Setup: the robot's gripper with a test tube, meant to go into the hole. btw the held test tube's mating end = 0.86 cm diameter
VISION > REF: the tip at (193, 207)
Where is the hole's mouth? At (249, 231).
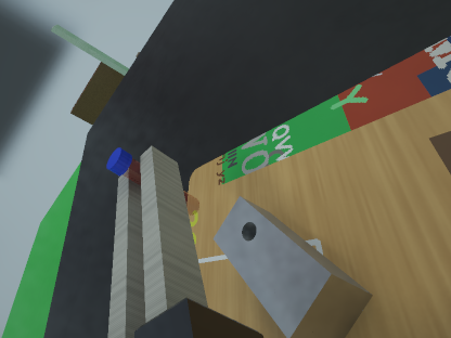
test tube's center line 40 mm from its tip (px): (130, 168)
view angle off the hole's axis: 47 degrees
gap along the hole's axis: 35.4 mm
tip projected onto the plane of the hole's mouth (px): (247, 234)
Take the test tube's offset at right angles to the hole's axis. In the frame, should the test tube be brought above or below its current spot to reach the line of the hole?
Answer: Above
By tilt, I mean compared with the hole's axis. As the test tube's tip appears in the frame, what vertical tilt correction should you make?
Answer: Tip tilted up
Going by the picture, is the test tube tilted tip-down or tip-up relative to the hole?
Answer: tip-down
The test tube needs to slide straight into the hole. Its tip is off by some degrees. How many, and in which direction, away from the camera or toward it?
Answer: 4 degrees, away from the camera.
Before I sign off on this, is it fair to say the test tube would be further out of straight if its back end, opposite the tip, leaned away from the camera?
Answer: No
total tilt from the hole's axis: 6 degrees
